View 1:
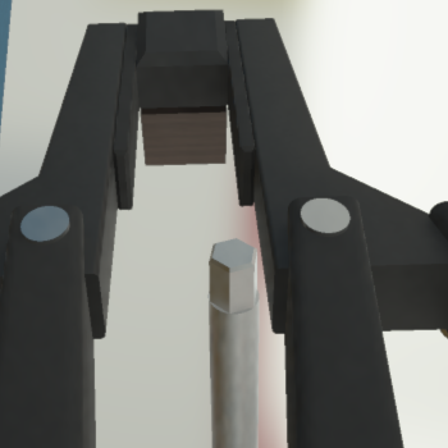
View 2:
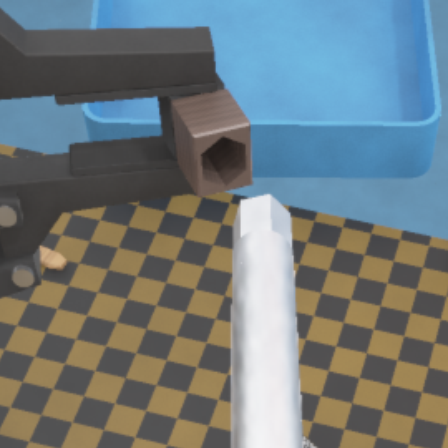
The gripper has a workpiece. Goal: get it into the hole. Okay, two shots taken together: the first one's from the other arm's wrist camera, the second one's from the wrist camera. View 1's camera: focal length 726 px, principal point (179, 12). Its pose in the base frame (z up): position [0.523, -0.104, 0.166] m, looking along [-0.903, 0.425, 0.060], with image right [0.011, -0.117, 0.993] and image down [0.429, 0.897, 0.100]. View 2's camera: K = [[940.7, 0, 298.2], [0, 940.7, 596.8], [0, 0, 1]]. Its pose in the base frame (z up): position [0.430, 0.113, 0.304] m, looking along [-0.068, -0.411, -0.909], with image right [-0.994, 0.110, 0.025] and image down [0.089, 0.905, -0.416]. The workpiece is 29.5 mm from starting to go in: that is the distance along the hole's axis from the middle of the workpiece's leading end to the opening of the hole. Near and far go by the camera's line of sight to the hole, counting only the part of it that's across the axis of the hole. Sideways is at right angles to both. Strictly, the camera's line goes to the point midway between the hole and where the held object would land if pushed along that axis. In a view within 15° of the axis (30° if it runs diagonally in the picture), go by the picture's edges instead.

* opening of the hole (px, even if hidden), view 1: (184, 137)
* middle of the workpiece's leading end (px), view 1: (233, 252)
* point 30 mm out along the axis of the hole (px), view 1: (188, 237)
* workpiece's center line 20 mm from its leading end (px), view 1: (234, 335)
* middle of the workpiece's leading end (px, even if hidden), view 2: (261, 217)
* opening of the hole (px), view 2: (224, 162)
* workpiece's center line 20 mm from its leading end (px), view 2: (263, 298)
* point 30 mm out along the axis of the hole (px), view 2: (283, 256)
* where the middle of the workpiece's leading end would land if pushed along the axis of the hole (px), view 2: (202, 123)
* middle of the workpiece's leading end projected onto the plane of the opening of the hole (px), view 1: (237, 154)

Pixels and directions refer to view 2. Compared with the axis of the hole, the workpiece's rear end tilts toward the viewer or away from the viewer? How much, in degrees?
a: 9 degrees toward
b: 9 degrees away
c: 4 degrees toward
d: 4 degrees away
a

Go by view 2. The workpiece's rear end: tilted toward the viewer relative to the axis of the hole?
yes

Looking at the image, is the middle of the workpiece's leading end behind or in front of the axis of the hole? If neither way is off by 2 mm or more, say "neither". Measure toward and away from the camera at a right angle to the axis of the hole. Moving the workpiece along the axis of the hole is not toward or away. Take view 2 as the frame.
in front

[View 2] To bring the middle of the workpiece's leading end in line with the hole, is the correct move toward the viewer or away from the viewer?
away

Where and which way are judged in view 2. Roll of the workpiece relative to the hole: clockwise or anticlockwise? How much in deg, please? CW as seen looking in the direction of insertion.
18 degrees clockwise

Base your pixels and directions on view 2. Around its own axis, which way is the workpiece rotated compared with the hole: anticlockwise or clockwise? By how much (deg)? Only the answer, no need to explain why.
18 degrees clockwise

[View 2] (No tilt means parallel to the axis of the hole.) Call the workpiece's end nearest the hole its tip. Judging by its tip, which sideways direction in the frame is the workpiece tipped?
Right

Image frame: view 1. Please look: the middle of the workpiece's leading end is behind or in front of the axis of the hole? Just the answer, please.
in front
